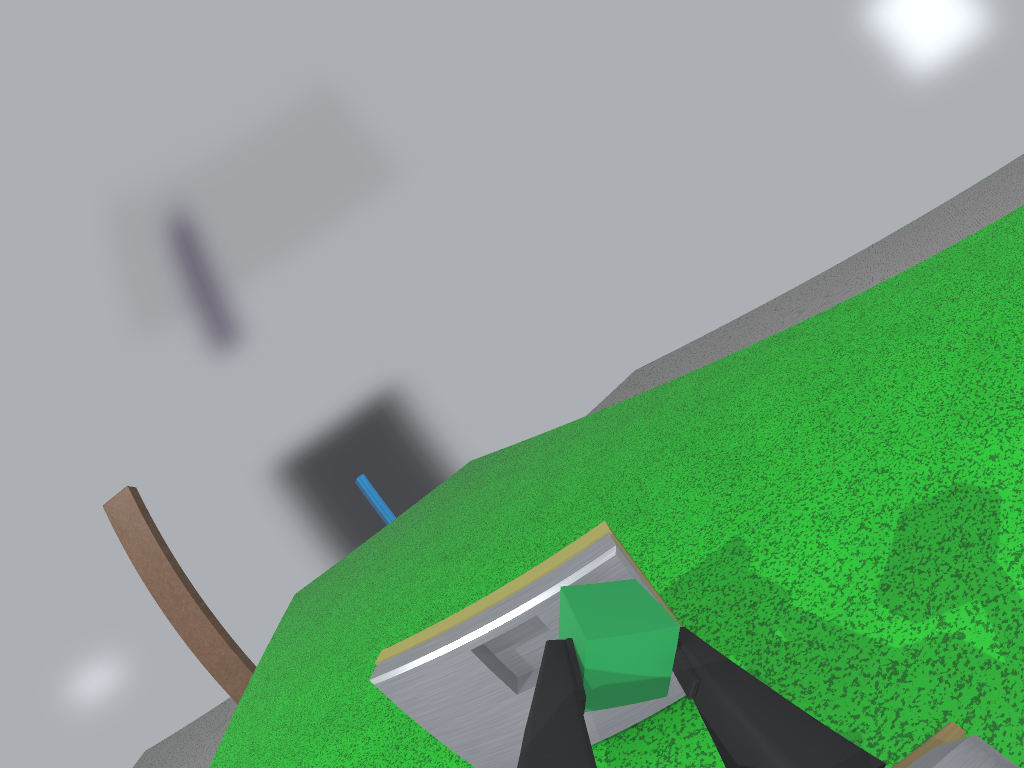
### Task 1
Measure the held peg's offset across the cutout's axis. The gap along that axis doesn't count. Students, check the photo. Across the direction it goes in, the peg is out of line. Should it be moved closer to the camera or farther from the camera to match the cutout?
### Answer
Farther

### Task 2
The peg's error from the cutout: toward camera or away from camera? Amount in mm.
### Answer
Toward camera, 19.6 mm.

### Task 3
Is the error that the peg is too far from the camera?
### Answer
No

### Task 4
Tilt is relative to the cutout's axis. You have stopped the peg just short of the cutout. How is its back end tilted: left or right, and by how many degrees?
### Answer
Right, 7°

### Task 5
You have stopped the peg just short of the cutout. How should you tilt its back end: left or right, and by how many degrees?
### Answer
Left, 7°

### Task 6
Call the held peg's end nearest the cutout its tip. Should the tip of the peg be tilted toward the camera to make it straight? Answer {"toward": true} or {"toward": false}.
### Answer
{"toward": true}

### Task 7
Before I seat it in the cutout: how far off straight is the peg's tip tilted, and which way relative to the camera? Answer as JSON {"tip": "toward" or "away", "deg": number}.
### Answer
{"tip": "away", "deg": 4}

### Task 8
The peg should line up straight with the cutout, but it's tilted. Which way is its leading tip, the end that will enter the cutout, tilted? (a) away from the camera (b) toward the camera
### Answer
a

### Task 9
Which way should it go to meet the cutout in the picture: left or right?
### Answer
Left
